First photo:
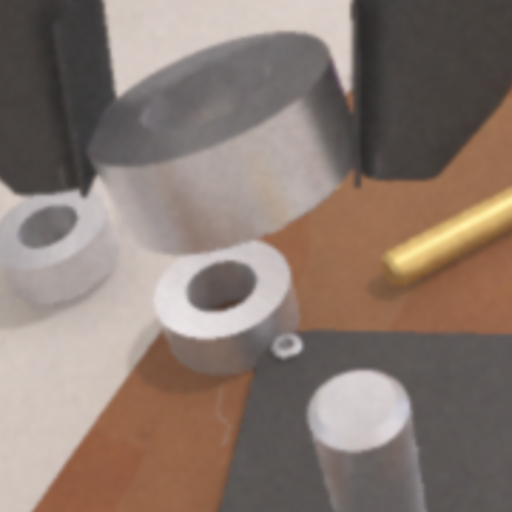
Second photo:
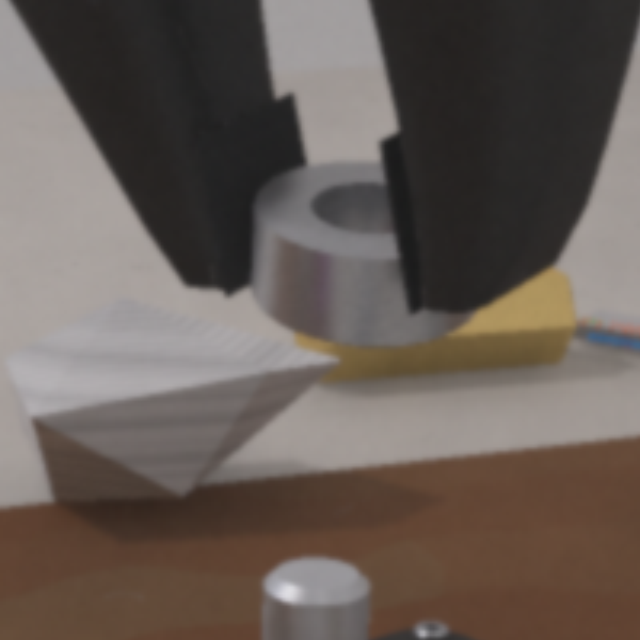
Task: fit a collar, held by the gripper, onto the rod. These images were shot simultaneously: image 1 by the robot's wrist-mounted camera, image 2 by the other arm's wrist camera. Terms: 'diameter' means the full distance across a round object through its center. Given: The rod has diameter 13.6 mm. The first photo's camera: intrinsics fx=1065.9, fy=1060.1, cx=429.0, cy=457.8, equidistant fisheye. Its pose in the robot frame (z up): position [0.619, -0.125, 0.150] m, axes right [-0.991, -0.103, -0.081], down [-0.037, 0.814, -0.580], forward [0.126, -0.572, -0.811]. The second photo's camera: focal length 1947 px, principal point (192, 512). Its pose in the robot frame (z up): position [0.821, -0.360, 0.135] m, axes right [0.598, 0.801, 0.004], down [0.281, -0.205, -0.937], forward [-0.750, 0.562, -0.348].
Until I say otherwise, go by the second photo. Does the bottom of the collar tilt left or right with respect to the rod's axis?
Left
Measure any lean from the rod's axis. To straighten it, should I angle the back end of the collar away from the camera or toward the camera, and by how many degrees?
Away from the camera, 12.9 degrees
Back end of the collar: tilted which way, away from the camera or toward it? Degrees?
Toward the camera, 12.9°
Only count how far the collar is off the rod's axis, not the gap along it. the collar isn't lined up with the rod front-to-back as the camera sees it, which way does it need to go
back, away from the camera
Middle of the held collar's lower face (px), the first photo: (242, 180)
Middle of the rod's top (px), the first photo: (356, 402)
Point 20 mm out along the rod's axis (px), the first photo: (333, 296)
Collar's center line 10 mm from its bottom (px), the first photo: (208, 101)
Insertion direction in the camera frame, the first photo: [0.08, 0.58, 0.81]
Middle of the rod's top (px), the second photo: (317, 573)
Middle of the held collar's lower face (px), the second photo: (365, 294)
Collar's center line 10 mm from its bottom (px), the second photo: (371, 215)
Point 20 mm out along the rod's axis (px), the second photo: (321, 423)
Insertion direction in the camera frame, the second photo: [0.00, 0.94, 0.35]
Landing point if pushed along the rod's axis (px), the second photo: (354, 591)
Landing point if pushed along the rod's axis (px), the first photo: (302, 399)
